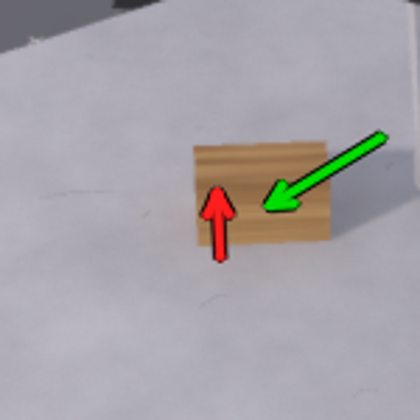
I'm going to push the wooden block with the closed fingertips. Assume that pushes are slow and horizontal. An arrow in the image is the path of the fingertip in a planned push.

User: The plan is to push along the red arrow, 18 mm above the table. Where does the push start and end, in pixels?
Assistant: From (220, 257) to (217, 192)

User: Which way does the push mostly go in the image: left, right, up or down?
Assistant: up

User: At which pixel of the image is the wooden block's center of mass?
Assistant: (262, 193)

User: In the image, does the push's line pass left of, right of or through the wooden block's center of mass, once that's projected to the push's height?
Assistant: Left of it

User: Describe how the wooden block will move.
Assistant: It slides, and turns clockwise by about 30° (seen from above).
